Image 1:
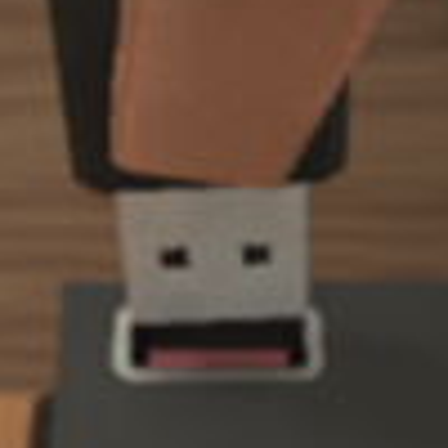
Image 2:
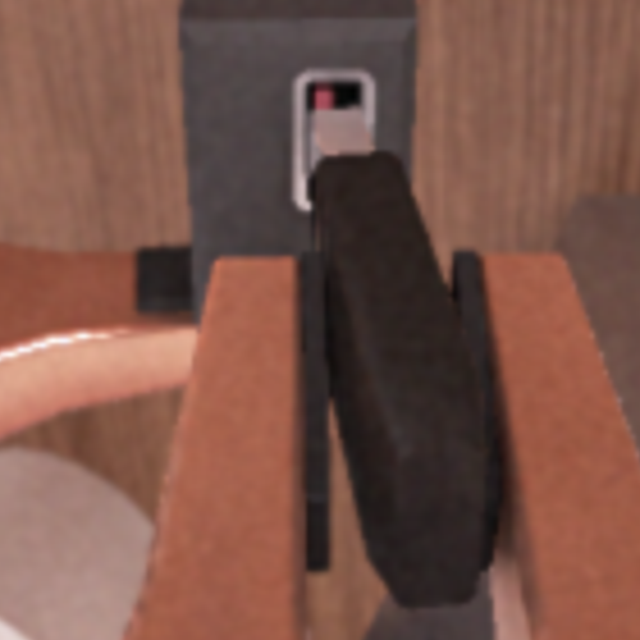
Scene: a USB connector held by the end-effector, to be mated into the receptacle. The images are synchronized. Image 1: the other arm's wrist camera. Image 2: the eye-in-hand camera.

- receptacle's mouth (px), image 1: (217, 341)
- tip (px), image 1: (219, 299)
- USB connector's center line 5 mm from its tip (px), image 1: (215, 242)
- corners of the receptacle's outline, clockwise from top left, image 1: (129, 314), (306, 314), (309, 369), (127, 370)
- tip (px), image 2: (335, 170)
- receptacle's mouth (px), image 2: (333, 142)
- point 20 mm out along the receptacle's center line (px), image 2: (340, 276)
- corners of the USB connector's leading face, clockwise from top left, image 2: (308, 109), (361, 106), (360, 227), (309, 231)
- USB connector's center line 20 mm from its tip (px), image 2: (371, 297)
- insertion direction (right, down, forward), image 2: [0.01, -0.60, 0.80]
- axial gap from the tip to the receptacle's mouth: 4.4 mm
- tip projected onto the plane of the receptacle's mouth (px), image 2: (333, 143)
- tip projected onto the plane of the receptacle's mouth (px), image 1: (218, 341)
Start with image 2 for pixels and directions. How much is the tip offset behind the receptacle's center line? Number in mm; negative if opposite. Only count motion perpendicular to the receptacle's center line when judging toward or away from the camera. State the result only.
0.0
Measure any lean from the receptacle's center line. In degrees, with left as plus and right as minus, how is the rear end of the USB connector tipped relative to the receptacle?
-7°
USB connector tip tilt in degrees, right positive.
-7
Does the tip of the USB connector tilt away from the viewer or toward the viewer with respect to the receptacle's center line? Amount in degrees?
3 degrees away
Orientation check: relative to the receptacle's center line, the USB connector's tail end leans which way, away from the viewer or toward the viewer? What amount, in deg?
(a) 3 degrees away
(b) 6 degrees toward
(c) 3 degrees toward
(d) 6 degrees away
c
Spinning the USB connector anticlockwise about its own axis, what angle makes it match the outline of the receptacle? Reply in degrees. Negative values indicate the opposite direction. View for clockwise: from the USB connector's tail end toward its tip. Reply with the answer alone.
0
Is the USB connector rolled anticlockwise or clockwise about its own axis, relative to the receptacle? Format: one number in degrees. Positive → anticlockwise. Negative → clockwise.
0
